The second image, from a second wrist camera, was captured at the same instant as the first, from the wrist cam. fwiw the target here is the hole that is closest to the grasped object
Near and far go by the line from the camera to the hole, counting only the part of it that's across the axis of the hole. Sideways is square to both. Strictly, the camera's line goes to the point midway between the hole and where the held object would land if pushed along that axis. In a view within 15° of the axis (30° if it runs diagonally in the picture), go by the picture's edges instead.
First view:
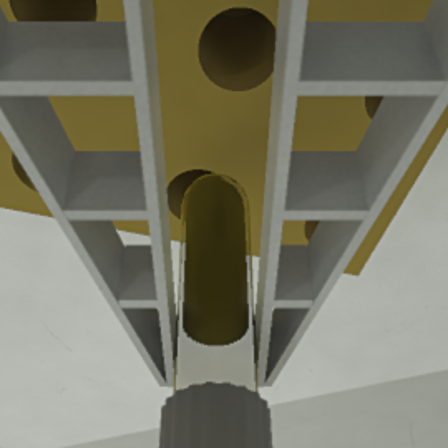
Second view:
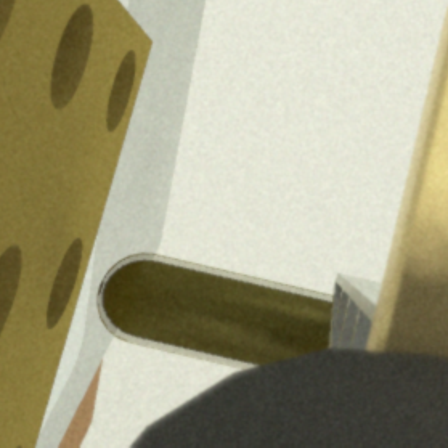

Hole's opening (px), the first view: (198, 198)
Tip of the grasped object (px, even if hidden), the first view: (215, 188)
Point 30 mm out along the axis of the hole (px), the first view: (196, 275)
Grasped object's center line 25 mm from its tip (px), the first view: (215, 256)
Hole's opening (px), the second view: (65, 282)
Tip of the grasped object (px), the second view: (100, 287)
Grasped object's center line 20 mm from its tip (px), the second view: (201, 311)
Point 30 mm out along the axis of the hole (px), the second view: (206, 315)
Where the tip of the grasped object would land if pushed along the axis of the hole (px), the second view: (52, 276)
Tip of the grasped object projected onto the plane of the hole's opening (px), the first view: (215, 165)
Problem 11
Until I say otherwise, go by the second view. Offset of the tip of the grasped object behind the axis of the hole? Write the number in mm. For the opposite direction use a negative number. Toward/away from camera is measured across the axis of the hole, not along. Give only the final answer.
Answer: -11
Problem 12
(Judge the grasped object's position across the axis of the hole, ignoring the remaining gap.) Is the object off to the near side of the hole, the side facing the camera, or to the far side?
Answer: near
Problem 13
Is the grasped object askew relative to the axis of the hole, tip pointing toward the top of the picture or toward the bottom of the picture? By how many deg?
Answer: 0°
